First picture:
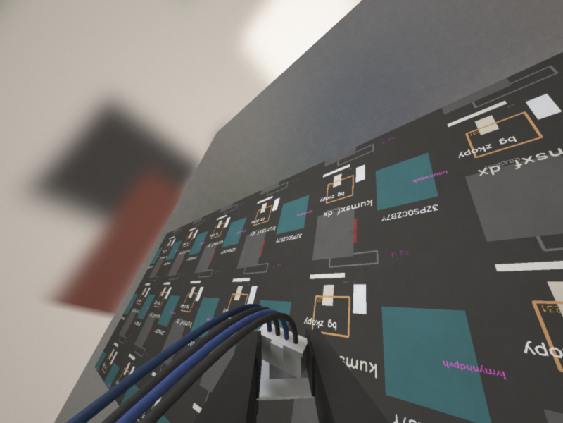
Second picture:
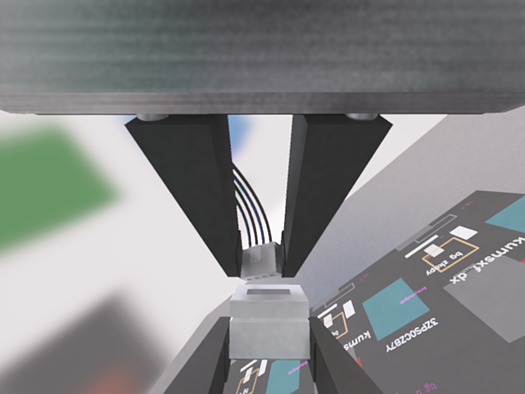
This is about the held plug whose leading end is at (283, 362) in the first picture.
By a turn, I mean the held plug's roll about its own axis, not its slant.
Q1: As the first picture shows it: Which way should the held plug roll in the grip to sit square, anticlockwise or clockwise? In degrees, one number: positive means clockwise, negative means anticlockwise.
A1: -31.0

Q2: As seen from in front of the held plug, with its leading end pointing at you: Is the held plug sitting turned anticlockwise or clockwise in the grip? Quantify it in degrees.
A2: anticlockwise, 31.0°
